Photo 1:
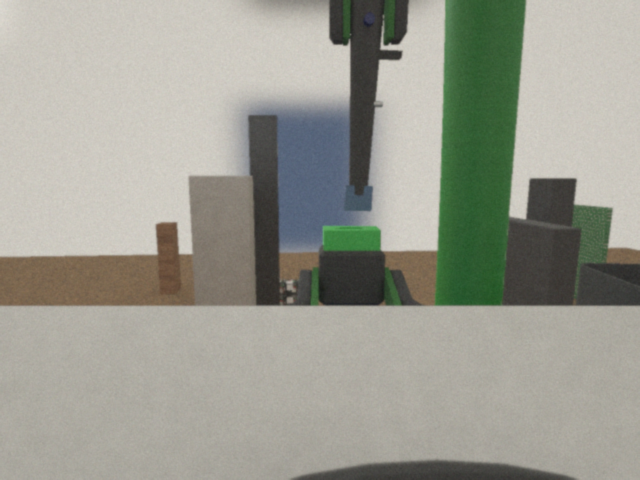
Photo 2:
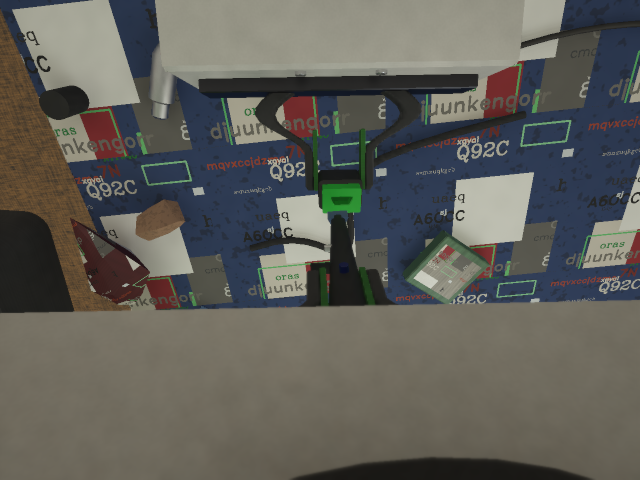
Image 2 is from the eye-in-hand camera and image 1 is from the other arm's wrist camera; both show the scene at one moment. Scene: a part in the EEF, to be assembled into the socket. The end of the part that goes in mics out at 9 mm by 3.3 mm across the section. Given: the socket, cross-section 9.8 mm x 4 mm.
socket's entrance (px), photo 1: (351, 228)
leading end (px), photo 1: (357, 210)
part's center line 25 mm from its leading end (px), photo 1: (361, 131)
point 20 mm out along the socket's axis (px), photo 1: (351, 164)
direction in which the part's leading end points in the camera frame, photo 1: [-0.03, 0.98, 0.21]
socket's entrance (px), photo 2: (341, 201)
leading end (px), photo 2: (337, 214)
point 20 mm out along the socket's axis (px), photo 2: (345, 220)
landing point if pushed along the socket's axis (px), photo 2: (336, 209)
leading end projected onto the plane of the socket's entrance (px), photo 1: (357, 226)
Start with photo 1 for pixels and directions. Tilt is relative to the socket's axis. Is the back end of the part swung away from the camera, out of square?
No
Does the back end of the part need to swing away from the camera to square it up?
Yes
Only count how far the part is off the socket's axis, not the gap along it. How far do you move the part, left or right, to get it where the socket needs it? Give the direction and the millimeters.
2.0 mm left
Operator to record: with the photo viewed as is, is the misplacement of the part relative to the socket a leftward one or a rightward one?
Rightward
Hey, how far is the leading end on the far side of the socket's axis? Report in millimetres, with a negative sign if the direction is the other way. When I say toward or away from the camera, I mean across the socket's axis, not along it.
4.2
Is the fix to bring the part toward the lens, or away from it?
Toward the lens, 4.2 mm.
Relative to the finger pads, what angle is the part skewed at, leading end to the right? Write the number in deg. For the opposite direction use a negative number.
-2
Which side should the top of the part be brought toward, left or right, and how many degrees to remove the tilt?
Left, 2°
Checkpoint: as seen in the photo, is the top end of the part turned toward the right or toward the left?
right
